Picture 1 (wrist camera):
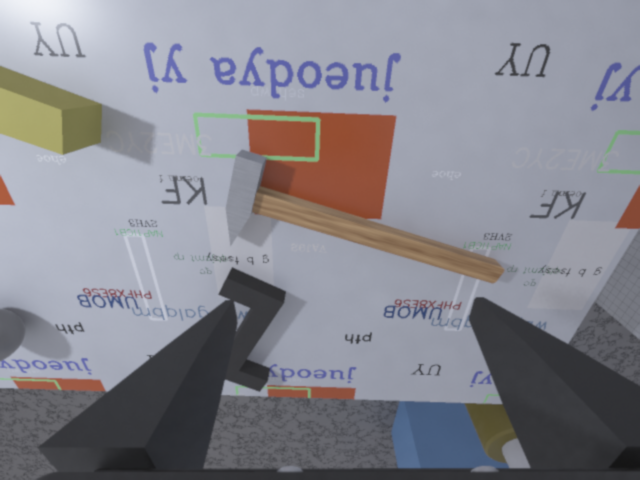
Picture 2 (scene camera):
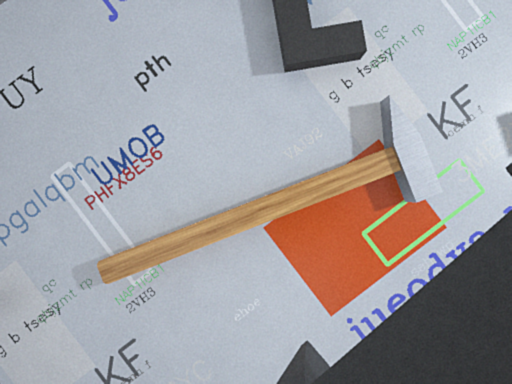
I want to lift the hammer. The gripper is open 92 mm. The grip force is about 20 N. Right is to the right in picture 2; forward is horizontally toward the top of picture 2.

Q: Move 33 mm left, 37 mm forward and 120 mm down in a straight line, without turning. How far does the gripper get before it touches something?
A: All the way
